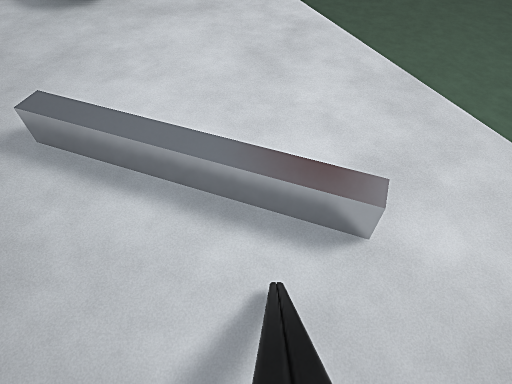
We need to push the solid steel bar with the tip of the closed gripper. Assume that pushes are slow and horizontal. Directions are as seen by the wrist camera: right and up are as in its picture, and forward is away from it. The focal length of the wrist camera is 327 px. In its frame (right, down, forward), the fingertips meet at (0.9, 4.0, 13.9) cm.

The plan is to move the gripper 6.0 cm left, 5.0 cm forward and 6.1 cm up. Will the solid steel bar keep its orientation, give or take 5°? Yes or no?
Yes
